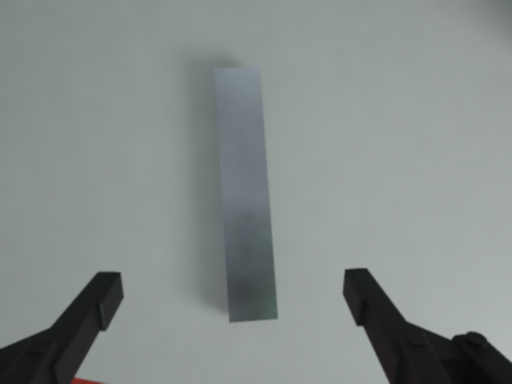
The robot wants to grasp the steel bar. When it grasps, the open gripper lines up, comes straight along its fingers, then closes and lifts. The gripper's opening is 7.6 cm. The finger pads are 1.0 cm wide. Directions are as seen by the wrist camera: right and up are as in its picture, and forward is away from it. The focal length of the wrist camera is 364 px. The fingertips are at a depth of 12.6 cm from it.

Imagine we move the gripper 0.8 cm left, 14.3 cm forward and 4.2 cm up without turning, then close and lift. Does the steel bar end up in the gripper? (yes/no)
yes

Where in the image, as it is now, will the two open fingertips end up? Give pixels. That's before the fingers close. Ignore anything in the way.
(182, 177) and (285, 176)

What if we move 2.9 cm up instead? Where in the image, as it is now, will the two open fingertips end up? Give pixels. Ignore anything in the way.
(122, 200) and (343, 199)

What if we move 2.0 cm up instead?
(122, 226) and (343, 224)

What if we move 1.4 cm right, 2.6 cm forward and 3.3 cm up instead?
(180, 188) and (362, 187)

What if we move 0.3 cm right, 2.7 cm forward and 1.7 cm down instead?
(154, 308) and (335, 305)
